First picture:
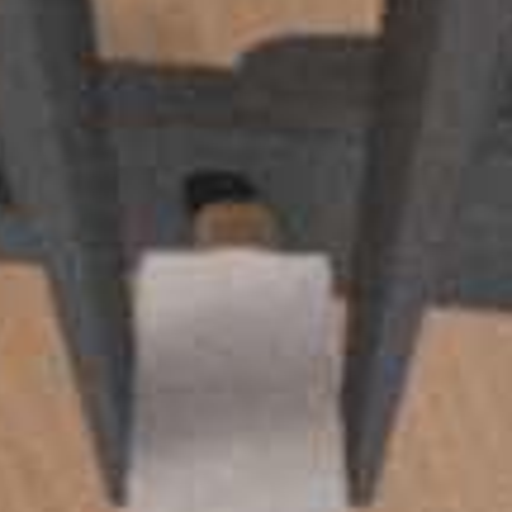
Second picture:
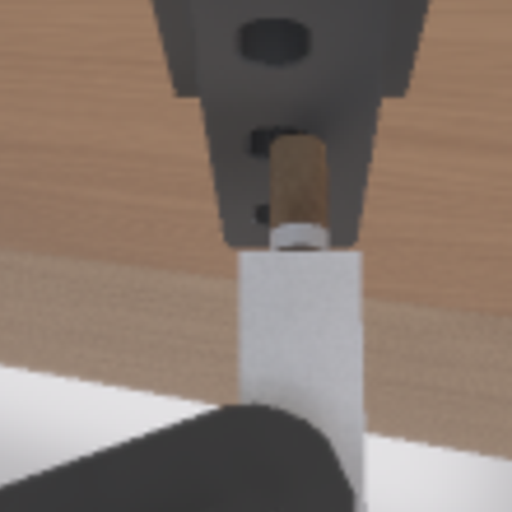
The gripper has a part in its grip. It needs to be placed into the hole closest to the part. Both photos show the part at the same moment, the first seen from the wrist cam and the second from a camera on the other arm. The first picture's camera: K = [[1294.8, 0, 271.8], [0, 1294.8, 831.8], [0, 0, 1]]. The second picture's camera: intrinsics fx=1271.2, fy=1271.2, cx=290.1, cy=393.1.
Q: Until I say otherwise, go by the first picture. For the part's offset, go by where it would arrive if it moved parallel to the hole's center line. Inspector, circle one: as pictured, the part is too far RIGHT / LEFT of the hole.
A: Right
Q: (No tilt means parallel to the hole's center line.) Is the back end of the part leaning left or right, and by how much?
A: Right, 6°
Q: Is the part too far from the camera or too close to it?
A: Too far from the camera, by 2 mm.
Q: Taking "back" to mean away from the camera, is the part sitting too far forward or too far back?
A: too far back
